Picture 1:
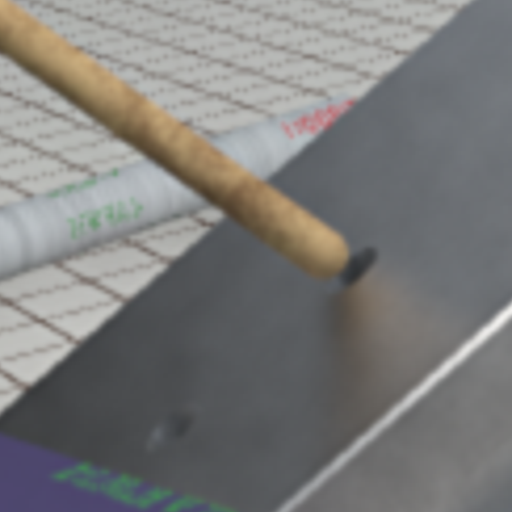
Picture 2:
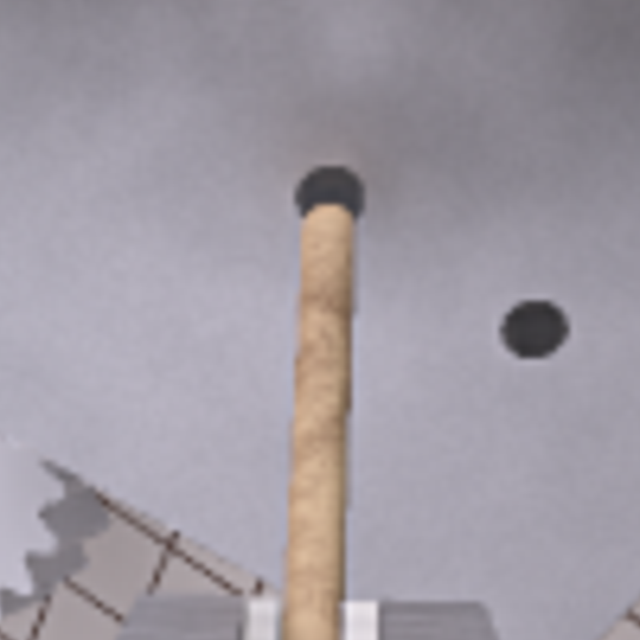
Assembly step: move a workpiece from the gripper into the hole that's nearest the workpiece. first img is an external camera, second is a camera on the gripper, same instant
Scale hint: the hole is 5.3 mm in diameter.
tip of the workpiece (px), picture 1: (342, 268)
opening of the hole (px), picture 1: (351, 270)
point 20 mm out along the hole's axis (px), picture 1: (197, 90)
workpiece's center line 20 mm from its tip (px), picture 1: (143, 125)
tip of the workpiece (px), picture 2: (330, 211)
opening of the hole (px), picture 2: (330, 198)
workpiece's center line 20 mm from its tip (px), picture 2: (320, 437)
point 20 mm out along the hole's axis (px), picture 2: (322, 331)
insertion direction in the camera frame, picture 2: [0.03, -0.62, 0.78]
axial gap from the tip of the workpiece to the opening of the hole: 0.4 mm
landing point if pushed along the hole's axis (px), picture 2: (330, 209)
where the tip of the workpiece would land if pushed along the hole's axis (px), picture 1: (345, 271)
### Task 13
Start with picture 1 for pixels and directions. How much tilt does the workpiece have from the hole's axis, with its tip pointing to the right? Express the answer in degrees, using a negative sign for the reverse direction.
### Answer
13.7
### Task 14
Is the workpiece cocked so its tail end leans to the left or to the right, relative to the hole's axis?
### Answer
left
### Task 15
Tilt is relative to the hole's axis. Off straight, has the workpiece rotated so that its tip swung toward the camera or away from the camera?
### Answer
Toward the camera
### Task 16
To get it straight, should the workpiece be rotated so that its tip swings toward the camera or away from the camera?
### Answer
Away from the camera
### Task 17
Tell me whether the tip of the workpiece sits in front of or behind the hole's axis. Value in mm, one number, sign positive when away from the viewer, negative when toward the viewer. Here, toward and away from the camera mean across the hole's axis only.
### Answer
0.7
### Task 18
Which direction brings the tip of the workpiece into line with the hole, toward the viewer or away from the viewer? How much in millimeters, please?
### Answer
0.7 mm toward
